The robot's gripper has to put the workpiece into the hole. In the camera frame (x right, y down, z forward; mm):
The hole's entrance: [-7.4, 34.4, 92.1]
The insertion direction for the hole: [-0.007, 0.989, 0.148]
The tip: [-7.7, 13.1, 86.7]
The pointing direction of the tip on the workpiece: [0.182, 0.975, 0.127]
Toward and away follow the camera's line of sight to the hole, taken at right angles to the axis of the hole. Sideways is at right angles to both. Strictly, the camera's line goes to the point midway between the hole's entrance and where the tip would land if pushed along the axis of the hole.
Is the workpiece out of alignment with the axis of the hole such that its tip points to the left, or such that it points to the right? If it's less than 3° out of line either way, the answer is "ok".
right

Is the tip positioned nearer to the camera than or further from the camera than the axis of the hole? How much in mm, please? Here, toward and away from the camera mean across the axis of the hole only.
2 mm nearer

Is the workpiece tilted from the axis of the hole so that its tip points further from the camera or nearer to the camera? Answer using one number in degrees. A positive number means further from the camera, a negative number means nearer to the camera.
-2

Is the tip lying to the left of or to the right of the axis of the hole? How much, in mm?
1 mm left
